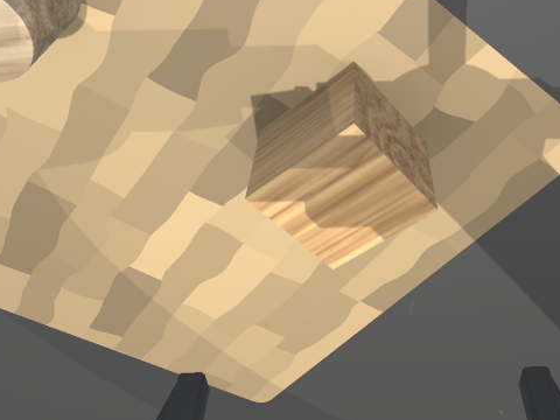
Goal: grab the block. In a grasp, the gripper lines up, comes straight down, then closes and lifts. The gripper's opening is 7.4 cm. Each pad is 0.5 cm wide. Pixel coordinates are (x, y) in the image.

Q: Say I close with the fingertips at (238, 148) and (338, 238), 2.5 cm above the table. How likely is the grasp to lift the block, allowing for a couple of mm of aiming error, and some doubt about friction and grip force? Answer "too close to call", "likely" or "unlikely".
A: too close to call
